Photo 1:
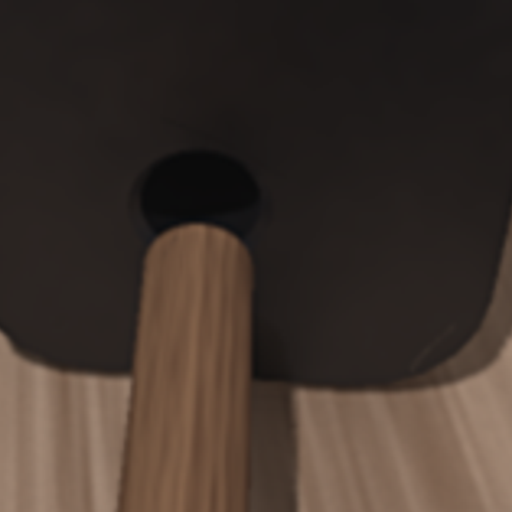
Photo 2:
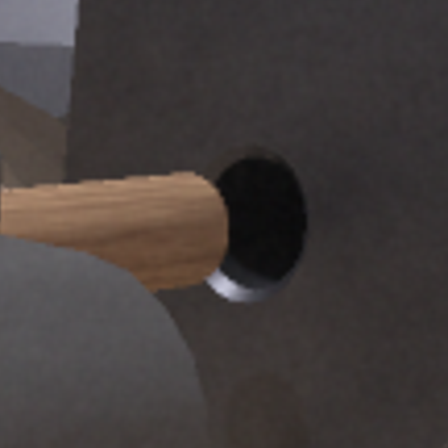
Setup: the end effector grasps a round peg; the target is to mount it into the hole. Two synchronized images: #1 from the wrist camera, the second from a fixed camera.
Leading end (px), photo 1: [198, 268]
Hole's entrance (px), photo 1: [200, 209]
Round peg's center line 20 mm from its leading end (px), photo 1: [187, 447]
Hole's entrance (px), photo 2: [247, 224]
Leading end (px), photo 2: [186, 230]
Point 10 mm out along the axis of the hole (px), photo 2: [172, 233]
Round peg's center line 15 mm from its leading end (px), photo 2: [65, 244]
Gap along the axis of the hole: 8.5 mm
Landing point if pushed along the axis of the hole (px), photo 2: [249, 222]
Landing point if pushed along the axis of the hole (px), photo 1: [202, 207]
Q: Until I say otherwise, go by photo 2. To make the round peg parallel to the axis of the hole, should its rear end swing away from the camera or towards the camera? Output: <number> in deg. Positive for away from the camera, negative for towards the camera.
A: 0
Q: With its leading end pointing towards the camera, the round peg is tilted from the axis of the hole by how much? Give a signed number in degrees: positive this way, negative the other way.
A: 0
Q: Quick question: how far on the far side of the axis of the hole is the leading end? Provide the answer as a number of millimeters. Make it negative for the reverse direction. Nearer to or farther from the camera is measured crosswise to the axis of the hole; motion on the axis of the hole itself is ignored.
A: -0.2
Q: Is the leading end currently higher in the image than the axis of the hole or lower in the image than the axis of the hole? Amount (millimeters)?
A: Higher, 0.1 mm
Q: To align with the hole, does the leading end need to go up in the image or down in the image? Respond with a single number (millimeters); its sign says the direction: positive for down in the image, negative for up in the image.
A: 0.1
